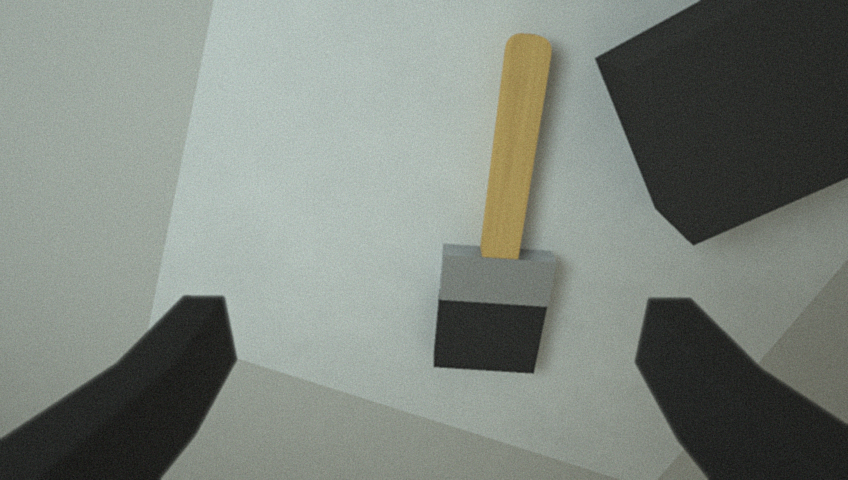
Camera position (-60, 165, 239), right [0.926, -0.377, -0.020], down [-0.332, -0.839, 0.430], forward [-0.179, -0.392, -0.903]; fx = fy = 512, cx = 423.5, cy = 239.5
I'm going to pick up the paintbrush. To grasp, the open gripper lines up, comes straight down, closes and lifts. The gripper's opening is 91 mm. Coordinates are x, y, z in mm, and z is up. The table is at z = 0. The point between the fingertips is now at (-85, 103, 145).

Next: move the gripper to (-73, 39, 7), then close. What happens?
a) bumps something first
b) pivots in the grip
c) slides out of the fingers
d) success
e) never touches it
d

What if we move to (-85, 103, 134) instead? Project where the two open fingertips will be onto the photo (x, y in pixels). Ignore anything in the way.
(245, 300) and (623, 302)

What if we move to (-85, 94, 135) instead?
(262, 331) and (633, 333)

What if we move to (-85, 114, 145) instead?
(202, 286) and (628, 288)

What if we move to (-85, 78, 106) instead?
(317, 315) and (611, 317)
